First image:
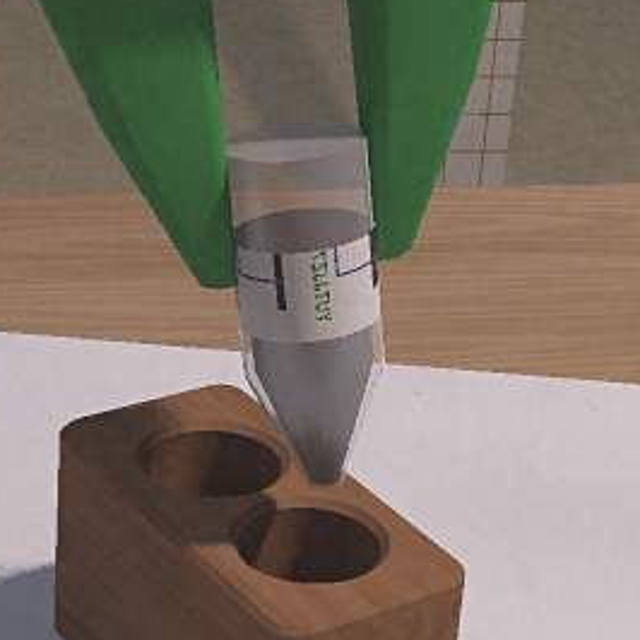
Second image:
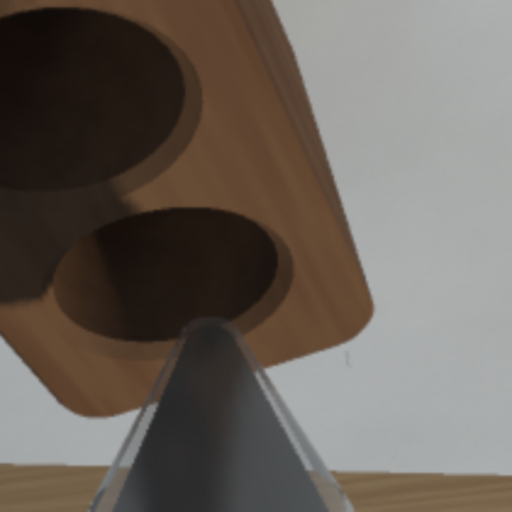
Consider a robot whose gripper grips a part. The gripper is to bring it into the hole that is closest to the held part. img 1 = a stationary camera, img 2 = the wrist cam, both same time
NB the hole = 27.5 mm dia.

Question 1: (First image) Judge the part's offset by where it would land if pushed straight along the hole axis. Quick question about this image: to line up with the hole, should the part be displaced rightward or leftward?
It should be displaced leftward.

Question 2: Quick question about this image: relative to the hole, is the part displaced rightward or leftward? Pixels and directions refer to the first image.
It's displaced rightward.

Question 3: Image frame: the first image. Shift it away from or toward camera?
Toward

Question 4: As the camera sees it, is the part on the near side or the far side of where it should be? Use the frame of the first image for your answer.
the far side

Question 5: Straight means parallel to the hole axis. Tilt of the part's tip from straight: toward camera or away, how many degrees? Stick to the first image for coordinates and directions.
Toward, 6°

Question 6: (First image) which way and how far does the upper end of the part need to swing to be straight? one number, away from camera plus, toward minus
-6°

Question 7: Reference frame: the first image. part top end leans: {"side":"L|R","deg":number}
{"side":"L","deg":9}

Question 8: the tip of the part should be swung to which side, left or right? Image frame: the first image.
left
